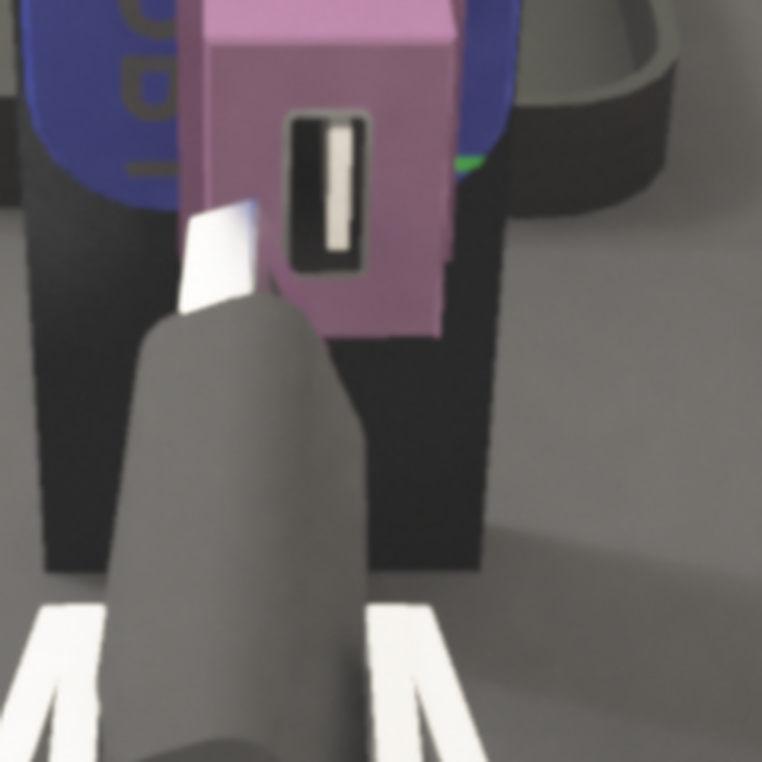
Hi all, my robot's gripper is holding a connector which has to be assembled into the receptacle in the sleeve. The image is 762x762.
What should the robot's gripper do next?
Swing the connector's rear end 3° right and 2° to the far side, pivoting on its tip. Twist it 23° clockwise, as seen from its rear end. Shift the connector 4.6 mm right and 2.4 mm to the far side. Then push it straight in.
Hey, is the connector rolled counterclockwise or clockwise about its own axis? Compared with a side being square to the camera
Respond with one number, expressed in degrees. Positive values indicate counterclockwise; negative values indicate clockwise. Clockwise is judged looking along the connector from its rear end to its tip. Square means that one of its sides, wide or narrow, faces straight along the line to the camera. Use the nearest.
25
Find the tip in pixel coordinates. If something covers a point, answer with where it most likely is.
[260, 285]
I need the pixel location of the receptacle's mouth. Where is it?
[326, 196]
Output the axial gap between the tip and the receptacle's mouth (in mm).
13.9 mm
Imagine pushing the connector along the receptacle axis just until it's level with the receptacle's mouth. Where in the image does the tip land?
[257, 168]
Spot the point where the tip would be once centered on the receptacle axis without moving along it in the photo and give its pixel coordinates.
[335, 314]
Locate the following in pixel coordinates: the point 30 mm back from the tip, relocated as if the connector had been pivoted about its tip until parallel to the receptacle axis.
[268, 621]
